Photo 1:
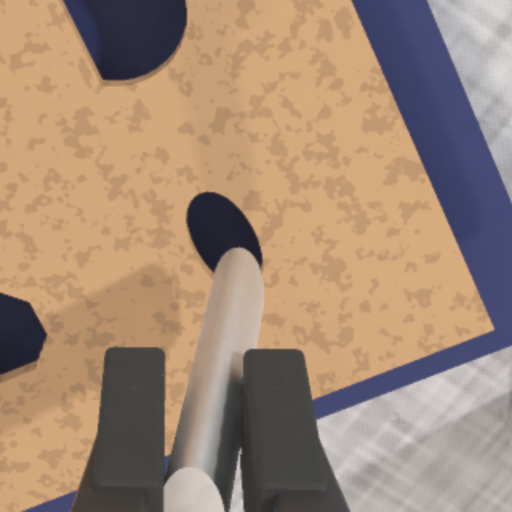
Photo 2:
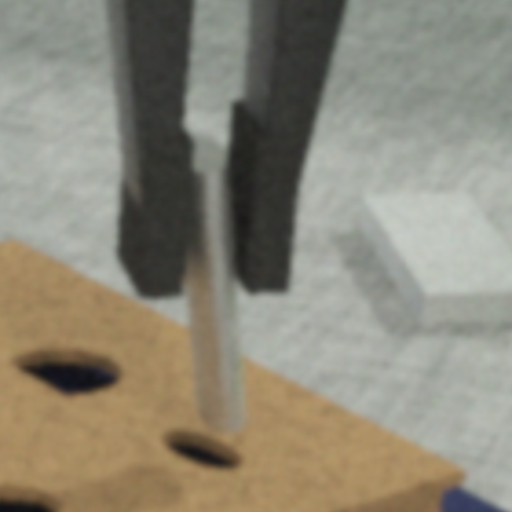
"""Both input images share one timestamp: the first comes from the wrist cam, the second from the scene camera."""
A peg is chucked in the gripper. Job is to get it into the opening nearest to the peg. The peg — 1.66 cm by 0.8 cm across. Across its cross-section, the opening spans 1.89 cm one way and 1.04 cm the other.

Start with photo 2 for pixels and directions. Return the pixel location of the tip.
(220, 410)
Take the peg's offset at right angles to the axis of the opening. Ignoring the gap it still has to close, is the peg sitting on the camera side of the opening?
Yes
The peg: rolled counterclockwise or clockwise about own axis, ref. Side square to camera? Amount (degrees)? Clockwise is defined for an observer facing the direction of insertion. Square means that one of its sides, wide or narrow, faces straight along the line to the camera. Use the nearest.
counterclockwise, 12°
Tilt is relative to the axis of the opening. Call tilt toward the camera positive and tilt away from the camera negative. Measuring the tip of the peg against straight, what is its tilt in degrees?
-6°
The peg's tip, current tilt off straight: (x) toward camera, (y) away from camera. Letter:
y
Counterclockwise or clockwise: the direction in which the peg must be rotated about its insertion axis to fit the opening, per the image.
counterclockwise
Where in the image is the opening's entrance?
(201, 449)
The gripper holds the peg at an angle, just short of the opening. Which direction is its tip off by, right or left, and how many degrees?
Right, 7 degrees
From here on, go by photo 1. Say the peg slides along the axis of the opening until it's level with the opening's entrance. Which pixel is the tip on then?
(235, 266)
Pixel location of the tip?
(237, 294)
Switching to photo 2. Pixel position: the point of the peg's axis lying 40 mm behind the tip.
(204, 203)
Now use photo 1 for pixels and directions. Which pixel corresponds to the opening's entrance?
(224, 243)
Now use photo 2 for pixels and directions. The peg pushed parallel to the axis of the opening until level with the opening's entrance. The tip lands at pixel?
(217, 458)
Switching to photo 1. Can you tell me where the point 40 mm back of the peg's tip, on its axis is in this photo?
(202, 470)
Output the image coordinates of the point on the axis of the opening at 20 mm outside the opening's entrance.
(228, 304)
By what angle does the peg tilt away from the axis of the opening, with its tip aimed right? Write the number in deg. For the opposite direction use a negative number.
9
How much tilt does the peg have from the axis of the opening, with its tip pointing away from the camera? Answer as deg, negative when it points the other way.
-4
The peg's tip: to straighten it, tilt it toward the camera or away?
Away, by 4°.
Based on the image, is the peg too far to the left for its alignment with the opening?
No
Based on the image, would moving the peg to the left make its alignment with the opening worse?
No
